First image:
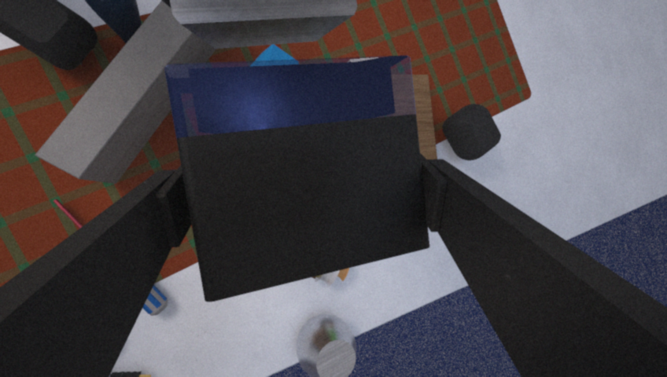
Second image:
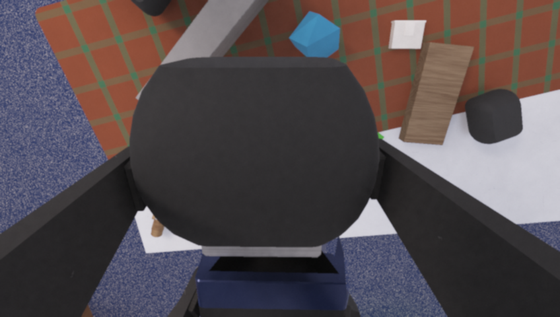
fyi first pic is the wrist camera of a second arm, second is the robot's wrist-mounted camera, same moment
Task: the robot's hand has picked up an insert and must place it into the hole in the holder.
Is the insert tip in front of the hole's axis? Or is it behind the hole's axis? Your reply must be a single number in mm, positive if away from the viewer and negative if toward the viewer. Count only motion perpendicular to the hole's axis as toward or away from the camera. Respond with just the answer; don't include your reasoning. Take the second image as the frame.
-4
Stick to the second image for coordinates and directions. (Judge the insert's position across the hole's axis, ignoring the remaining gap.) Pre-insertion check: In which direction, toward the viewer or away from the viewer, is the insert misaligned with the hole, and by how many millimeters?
Toward the viewer, 4 mm
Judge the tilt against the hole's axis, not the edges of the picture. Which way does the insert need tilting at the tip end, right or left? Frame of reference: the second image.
Left
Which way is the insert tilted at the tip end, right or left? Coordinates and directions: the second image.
Right
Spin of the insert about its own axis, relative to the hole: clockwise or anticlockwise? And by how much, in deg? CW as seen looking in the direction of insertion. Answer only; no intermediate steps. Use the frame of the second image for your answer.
clockwise, 1°
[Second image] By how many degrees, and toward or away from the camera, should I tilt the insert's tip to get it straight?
3 degrees, away from the camera.
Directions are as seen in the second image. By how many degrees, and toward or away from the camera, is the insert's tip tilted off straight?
3 degrees, toward the camera.
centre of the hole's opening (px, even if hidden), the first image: (290, 75)
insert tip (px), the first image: (270, 33)
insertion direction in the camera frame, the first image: [0.13, 0.99, 0.10]
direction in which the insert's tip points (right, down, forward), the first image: [0.18, 0.98, 0.07]
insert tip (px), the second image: (263, 242)
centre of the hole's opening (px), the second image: (274, 251)
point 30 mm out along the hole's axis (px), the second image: (277, 178)
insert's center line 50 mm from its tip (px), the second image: (257, 84)
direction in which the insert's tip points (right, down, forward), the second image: [0.00, 0.92, 0.40]
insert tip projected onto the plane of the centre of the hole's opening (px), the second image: (262, 260)
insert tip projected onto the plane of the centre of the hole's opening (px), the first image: (276, 71)
